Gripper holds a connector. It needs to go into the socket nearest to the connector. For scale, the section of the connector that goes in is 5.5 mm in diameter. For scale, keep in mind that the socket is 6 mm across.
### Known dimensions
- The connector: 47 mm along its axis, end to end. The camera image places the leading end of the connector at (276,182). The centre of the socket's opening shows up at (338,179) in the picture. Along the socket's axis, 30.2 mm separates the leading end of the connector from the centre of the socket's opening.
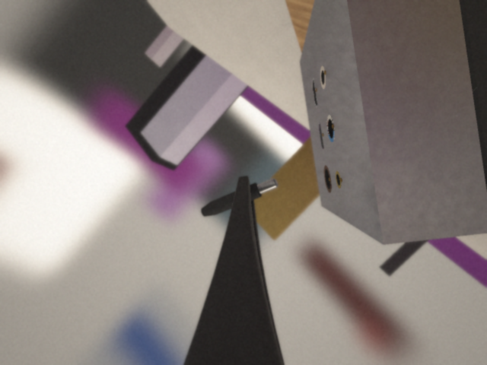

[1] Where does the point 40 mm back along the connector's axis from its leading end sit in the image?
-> (213,208)
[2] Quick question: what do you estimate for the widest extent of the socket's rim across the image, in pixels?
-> 12 px
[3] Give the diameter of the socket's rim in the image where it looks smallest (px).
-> 3 px
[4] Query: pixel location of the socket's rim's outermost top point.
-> (337,173)
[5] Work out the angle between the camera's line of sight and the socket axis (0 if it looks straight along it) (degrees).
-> 75.6°
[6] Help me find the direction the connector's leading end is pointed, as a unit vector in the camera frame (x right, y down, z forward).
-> [0.87, -0.38, -0.31]
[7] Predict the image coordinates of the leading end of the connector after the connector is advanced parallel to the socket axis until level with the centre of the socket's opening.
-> (334,173)
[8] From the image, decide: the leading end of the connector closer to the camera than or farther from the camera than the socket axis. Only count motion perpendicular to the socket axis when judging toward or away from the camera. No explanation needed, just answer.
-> Farther
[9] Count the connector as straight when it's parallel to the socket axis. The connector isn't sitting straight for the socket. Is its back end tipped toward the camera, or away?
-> Away
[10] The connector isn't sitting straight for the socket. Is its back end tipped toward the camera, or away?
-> Away
